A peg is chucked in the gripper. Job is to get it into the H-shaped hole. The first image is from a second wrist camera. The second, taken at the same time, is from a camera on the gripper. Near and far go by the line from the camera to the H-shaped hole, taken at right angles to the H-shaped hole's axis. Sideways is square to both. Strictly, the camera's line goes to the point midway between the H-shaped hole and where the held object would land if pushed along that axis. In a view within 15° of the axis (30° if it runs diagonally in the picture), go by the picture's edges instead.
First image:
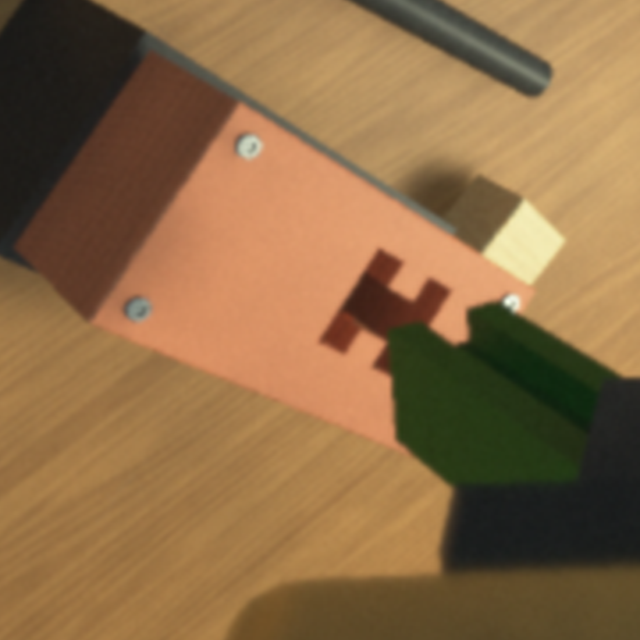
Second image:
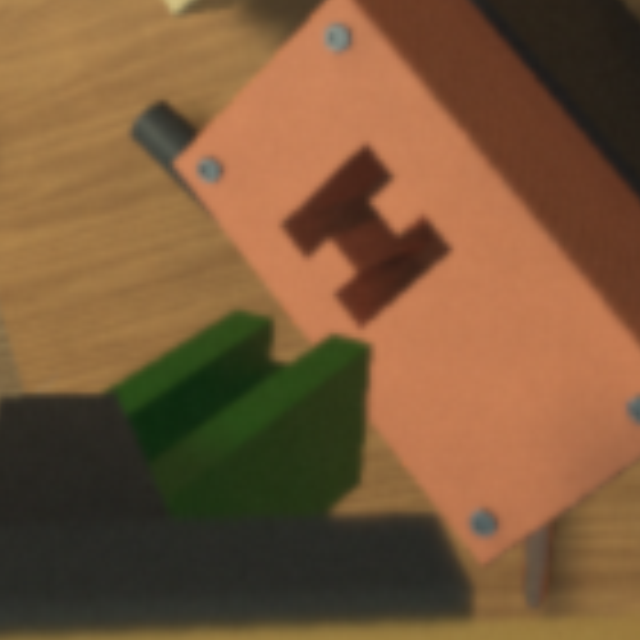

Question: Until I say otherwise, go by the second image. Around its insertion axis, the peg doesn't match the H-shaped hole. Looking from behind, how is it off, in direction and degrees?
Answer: Counter-clockwise by 40°
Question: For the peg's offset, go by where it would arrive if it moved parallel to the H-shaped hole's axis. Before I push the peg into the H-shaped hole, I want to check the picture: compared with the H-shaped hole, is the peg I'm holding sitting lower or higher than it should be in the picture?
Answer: lower
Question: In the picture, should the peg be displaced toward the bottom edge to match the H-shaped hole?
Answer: No
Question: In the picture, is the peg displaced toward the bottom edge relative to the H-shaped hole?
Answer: Yes
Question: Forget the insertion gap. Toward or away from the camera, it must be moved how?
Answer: Away from the camera
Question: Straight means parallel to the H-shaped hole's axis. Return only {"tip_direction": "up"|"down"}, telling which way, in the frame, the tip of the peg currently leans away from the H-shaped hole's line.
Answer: {"tip_direction": "up"}
